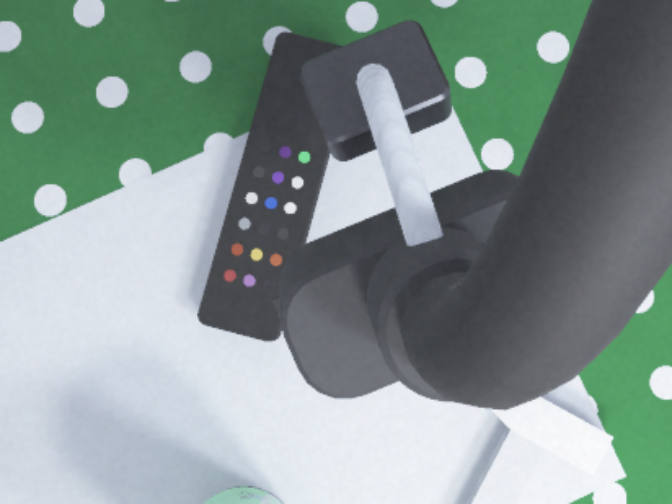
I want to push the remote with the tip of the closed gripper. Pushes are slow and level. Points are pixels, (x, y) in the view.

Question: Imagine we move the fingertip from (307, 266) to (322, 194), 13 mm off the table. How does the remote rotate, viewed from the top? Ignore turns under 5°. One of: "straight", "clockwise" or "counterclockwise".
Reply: straight
